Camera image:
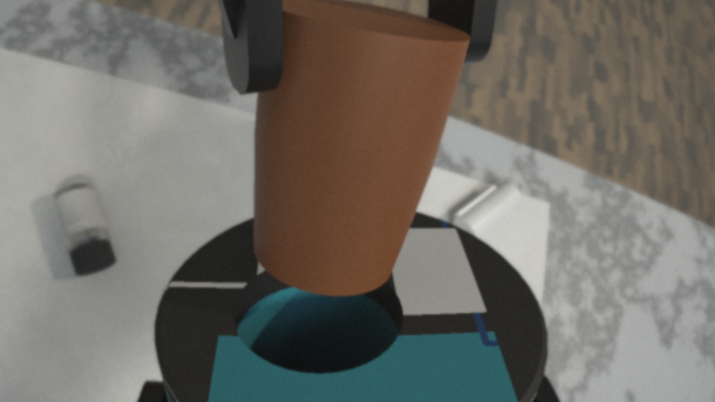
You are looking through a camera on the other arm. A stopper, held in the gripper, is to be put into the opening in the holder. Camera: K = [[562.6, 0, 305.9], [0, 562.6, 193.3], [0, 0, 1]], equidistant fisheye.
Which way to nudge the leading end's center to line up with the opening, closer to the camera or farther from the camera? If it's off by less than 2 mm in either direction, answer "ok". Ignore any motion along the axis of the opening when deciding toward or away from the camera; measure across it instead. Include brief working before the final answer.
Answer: Leading end at [323, 253], opening at [318, 309]
Gap along the axis ≈ 6.7 mm
Pushed straight in, it lands at [323, 282]
Its miss has a component of 27.3 px farther from the camera
Scale that way ≈ 3.69 px/mm
Offset = 27.3 / 3.69 = 7.4 mm
Answer: closer
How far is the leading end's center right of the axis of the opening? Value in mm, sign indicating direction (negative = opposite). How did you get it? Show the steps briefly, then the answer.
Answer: Leading end at [323, 253], opening at [318, 309]
Gap along the axis ≈ 6.7 mm
Pushed straight in, it lands at [323, 282]
Its miss has a component of 4.3 px right
Scale that way ≈ 5.65 px/mm
Offset = 4.3 / 5.65 = 0.8 mm
Answer: +0.8
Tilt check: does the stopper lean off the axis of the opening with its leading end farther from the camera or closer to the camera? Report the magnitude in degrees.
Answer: closer, 4°
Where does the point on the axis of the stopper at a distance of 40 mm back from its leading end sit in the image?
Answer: [366, 25]
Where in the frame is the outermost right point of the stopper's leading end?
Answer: [391, 262]
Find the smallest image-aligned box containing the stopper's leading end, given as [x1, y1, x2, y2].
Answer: [254, 218, 392, 295]
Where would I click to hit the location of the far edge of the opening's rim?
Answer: [319, 258]
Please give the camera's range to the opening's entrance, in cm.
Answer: 9.7 cm
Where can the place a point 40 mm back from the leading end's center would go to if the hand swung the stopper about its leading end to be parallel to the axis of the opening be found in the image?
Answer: [327, 25]
